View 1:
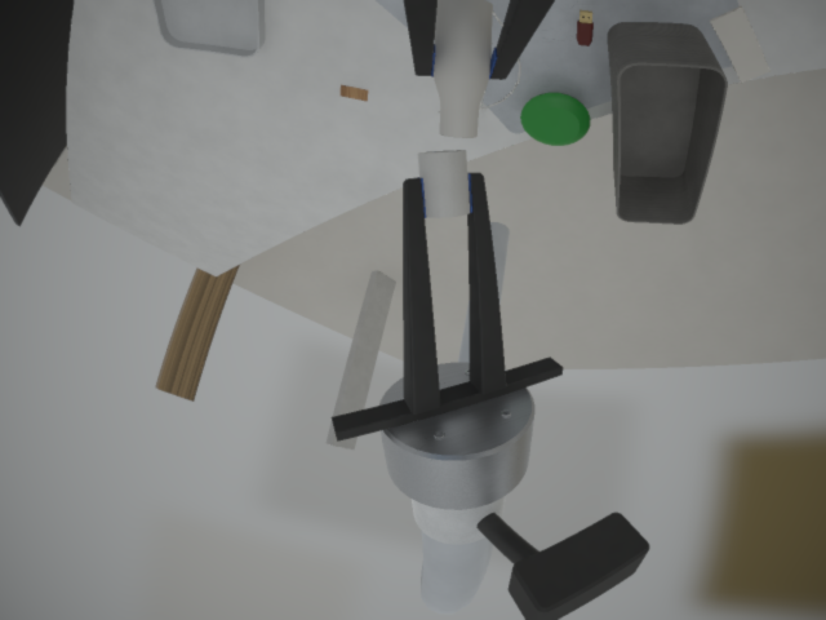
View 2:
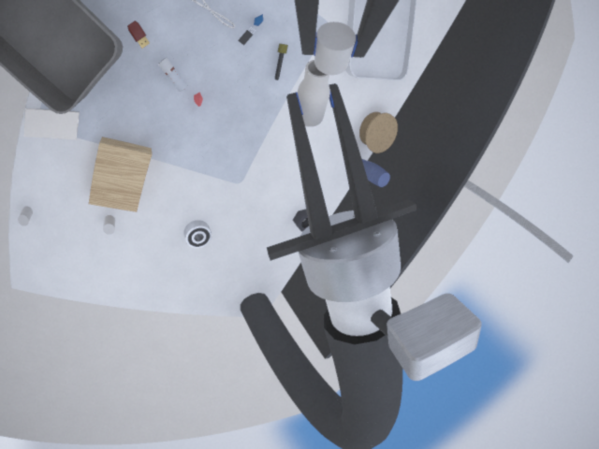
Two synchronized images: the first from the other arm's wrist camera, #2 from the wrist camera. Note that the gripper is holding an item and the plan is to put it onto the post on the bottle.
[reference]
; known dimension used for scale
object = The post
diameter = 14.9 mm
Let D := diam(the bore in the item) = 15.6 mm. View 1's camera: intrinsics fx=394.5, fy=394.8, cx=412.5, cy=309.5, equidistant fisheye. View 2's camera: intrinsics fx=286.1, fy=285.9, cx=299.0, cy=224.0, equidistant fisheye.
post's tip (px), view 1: (458,135)
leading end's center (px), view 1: (441,151)
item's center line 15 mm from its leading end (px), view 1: (444,188)
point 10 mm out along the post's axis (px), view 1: (456,159)
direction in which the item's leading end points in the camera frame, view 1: [-0.09, -0.91, -0.40]
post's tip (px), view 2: (318,68)
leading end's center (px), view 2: (331,61)
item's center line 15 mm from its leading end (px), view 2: (334,46)
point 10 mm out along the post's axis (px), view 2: (320,56)
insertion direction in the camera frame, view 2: [-0.06, 0.17, 0.98]
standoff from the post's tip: 6.5 mm
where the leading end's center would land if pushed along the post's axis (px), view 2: (329,68)
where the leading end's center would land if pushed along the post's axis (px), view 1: (442,135)

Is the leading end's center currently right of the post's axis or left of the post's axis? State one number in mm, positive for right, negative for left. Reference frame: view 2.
+6.4

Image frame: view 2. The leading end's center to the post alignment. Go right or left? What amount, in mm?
6.4 mm left

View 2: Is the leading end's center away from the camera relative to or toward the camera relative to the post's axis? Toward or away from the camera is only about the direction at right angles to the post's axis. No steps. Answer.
away

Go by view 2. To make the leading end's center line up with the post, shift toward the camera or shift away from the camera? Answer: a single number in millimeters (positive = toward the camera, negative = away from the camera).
+1.5

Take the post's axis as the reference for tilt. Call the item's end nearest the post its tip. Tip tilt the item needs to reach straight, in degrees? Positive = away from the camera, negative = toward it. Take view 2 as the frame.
-10°

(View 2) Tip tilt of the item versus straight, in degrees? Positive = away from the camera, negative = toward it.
+10°

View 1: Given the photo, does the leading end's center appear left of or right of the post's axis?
left

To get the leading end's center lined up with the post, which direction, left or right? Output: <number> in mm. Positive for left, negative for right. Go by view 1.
-6.1

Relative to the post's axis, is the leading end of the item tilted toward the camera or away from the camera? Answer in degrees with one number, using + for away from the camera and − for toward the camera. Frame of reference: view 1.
+8

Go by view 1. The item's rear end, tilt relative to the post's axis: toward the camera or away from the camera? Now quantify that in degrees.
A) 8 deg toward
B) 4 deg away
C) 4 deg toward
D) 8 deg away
A
